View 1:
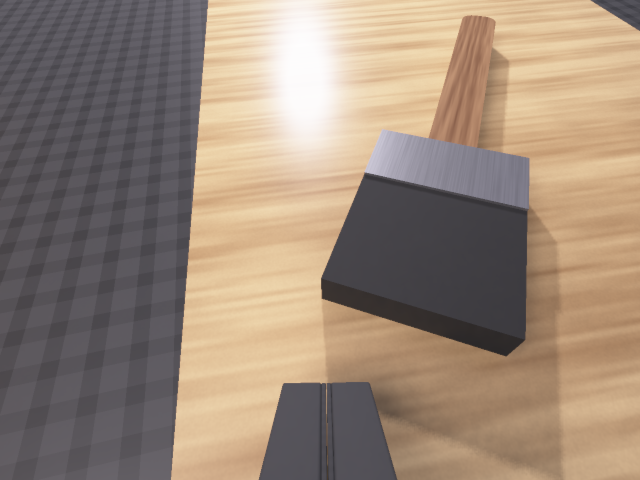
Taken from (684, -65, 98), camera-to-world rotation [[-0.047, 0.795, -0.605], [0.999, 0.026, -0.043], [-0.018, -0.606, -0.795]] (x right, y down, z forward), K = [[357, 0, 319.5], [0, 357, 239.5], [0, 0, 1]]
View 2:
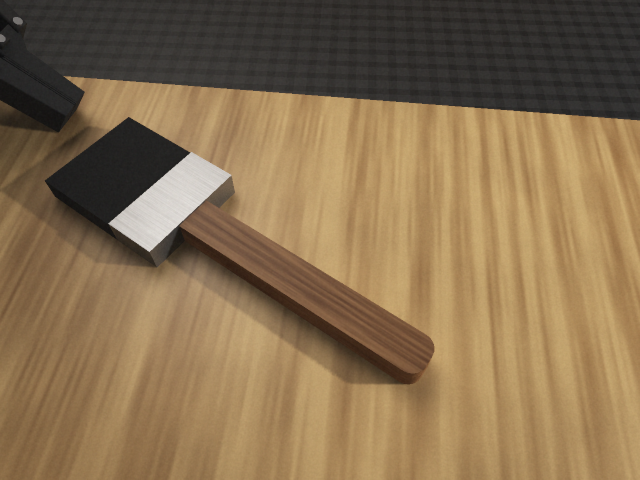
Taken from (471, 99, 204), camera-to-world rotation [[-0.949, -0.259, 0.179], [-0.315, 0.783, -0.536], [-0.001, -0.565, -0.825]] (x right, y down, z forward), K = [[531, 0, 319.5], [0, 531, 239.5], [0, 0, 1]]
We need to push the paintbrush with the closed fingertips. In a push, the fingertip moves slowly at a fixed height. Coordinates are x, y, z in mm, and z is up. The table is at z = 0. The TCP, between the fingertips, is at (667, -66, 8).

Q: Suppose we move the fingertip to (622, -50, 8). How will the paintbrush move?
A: It slides along with almost no turn.

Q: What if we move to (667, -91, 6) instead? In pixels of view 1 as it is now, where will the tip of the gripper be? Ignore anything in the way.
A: (223, 413)
